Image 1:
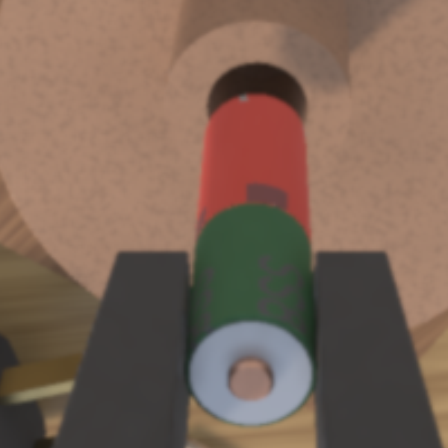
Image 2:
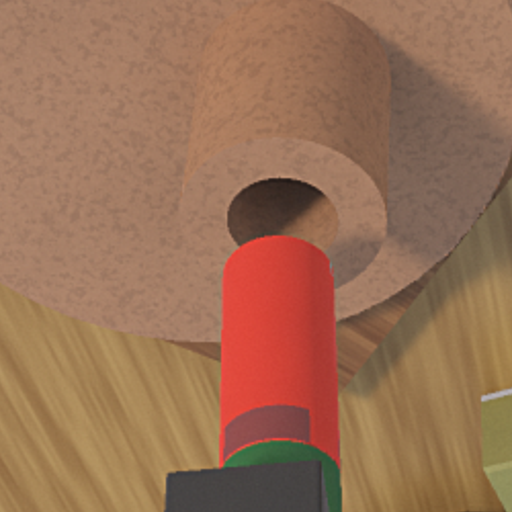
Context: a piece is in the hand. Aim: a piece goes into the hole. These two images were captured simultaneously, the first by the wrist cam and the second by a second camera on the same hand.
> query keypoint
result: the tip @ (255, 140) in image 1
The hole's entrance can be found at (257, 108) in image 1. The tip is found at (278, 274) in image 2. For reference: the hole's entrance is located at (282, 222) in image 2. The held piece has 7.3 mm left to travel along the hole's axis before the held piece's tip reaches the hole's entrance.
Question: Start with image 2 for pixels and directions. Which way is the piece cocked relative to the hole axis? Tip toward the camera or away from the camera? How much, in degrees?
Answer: 0.7 degrees toward
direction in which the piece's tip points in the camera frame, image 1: [0.00, -0.47, 0.88]
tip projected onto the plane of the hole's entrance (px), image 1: (257, 108)
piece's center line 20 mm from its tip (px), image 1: (253, 230)
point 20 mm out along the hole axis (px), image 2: (269, 373)
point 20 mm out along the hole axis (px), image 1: (251, 202)
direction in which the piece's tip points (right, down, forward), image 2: [0.00, -0.83, 0.56]
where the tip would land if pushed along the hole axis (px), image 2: (282, 222)
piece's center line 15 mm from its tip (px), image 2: (279, 394)
